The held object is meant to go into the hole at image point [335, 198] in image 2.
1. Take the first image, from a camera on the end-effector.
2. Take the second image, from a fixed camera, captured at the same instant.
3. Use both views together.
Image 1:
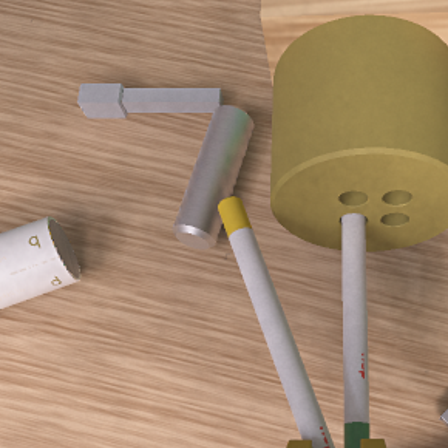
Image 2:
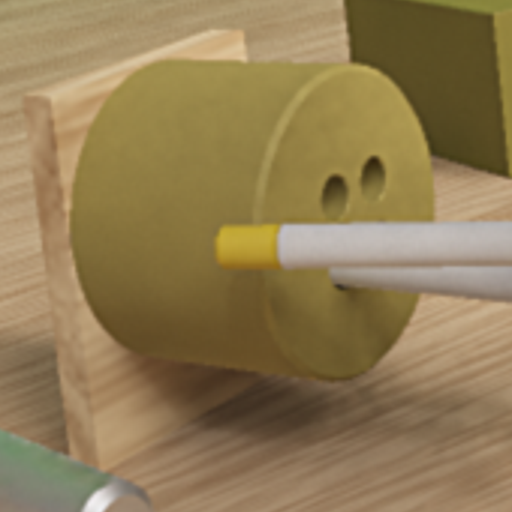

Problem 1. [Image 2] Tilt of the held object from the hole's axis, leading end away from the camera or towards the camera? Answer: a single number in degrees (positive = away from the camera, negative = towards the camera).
-19
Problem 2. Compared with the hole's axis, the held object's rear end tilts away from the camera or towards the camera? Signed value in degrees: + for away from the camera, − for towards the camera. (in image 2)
19
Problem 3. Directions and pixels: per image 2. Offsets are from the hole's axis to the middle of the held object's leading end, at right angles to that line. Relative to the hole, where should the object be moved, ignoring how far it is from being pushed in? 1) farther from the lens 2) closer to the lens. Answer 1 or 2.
1
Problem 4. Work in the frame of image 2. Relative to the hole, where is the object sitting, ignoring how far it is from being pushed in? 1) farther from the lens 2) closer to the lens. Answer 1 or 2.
2
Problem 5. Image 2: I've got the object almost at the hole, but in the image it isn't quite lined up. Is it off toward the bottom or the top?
bottom
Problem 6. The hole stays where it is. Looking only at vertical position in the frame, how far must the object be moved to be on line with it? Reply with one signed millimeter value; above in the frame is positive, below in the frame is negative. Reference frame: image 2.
+11.2 mm
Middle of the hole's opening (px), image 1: x=353, y=199
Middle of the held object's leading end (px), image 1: x=228, y=202
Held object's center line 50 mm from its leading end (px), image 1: x=281, y=344
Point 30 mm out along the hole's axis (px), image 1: x=354, y=287
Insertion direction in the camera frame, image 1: [-0.01, -0.95, 0.30]
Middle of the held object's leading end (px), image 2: x=219, y=247
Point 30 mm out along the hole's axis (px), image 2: x=466, y=208
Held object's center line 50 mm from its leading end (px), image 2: x=490, y=244
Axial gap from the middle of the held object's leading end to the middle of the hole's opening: 1.2 mm
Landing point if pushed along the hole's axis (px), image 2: x=214, y=247
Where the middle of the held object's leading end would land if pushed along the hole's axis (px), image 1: x=229, y=198
